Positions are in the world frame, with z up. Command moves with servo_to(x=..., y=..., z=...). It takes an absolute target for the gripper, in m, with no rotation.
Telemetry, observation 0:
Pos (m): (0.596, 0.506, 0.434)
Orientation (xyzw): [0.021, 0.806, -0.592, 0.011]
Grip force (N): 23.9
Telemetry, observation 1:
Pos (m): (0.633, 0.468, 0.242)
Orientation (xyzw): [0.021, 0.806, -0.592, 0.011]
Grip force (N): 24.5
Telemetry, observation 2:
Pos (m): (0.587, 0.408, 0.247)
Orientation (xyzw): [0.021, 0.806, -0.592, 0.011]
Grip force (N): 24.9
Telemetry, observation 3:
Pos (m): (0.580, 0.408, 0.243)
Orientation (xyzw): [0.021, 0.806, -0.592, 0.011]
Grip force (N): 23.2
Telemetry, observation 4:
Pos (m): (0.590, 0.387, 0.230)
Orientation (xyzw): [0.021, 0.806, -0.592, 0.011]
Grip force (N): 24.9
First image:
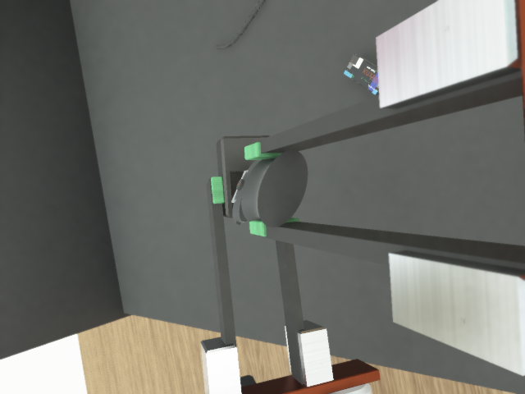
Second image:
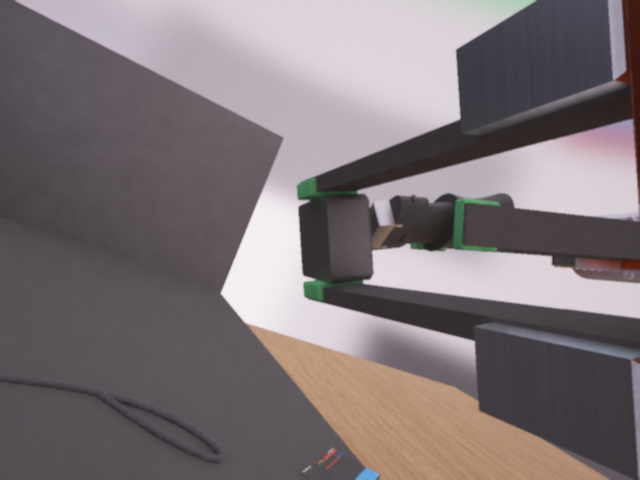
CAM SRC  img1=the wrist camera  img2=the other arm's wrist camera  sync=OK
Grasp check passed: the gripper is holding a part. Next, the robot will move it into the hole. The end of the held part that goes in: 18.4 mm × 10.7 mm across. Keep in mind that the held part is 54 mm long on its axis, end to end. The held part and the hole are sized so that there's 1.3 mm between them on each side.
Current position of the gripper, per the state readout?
(0.590, 0.387, 0.230)
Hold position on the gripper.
servo_to(x=0.590, y=0.387, z=0.230)
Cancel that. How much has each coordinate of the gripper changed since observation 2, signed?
(0.003, -0.021, -0.017)
